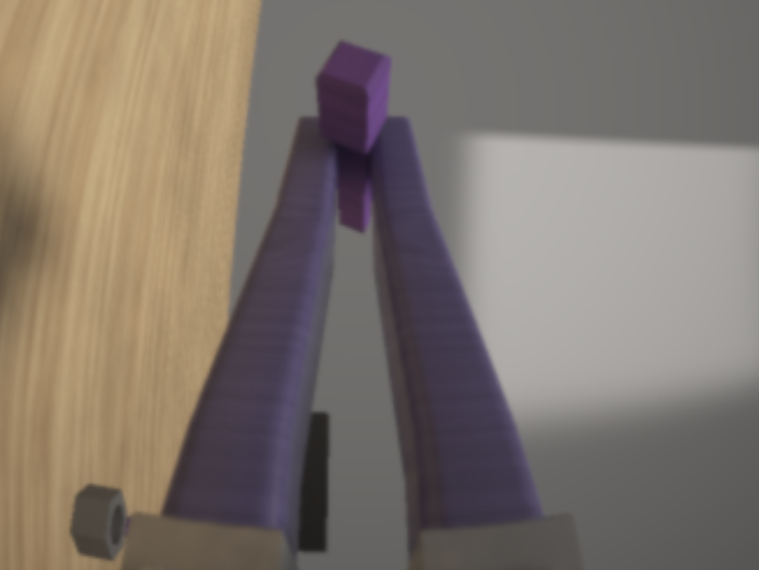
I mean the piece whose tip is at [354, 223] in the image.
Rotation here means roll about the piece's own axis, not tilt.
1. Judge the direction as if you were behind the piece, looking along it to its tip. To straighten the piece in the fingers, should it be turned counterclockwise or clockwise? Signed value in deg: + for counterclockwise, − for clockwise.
24.5

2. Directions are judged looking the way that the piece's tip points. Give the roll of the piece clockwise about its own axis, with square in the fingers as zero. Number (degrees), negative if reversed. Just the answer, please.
24.5

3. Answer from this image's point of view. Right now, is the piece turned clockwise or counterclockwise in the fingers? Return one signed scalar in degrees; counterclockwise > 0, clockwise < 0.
-24.5

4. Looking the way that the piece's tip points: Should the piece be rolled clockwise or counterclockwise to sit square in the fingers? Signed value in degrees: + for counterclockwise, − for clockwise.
24.5
